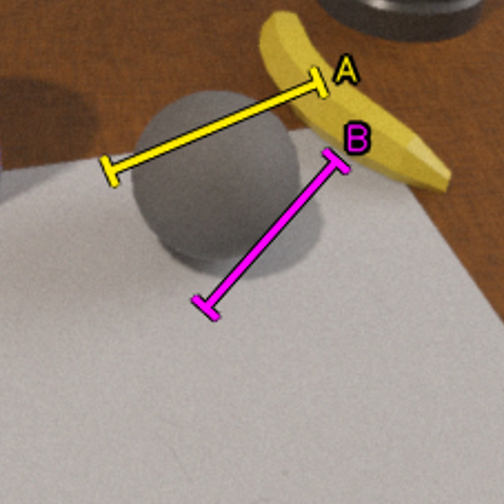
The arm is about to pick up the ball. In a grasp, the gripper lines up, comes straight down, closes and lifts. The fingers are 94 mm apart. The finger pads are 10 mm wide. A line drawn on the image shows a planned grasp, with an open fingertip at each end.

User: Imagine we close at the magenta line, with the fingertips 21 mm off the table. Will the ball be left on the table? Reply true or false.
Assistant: true
